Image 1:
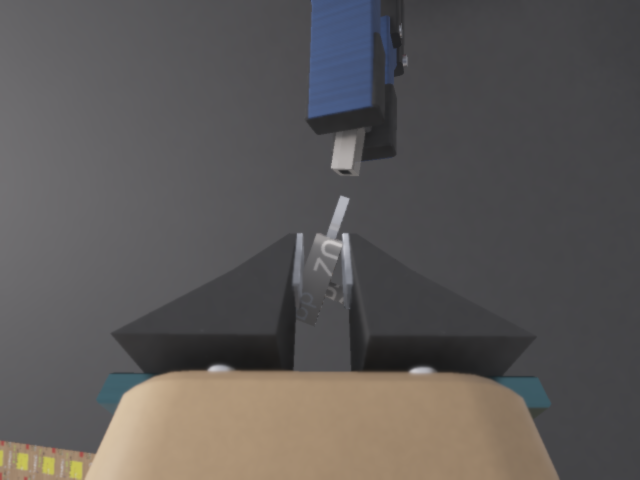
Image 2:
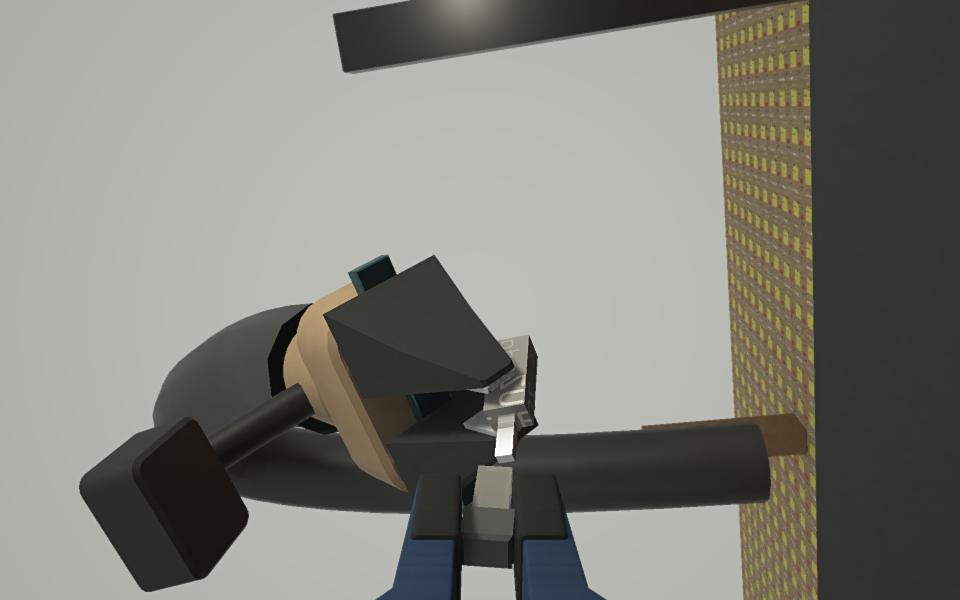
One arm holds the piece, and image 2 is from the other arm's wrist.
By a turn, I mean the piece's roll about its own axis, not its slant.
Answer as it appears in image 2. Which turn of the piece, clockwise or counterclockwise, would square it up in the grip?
Counterclockwise
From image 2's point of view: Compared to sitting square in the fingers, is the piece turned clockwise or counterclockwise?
Clockwise
